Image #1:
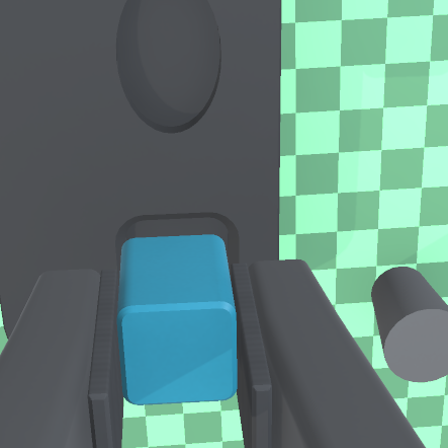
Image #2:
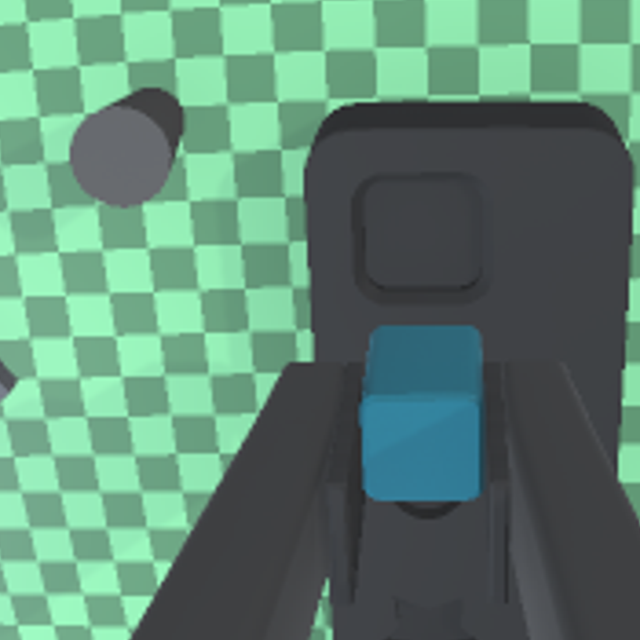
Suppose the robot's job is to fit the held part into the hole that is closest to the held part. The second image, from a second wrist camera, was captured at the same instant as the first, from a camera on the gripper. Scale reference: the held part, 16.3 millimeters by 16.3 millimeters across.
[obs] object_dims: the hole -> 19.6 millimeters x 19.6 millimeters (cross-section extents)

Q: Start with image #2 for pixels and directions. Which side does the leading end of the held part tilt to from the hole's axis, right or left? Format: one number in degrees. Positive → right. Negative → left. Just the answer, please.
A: 0
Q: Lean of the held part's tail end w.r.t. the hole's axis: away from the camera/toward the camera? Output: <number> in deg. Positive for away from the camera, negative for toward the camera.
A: 0
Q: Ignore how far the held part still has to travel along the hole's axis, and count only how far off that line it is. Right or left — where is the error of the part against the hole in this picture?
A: Right
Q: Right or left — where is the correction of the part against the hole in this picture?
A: Left
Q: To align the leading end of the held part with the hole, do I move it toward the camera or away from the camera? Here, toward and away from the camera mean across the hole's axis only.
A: Toward
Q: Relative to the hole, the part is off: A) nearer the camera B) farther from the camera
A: B
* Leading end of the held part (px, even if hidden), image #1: (174, 280)
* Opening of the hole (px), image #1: (178, 269)
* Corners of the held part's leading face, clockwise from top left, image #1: (125, 240), (220, 236), (221, 318), (131, 323)
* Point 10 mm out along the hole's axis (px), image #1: (180, 294)
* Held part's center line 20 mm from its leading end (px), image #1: (178, 345)
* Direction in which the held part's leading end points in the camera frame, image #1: [-0.07, -0.47, 0.88]
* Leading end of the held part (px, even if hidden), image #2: (426, 373)
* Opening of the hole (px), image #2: (423, 240)
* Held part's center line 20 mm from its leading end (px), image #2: (423, 439)
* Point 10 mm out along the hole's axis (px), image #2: (421, 262)
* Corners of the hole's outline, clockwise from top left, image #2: (361, 184), (482, 183), (482, 294), (365, 295)
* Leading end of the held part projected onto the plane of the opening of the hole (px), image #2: (428, 303)
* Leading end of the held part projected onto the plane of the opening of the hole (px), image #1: (171, 215)
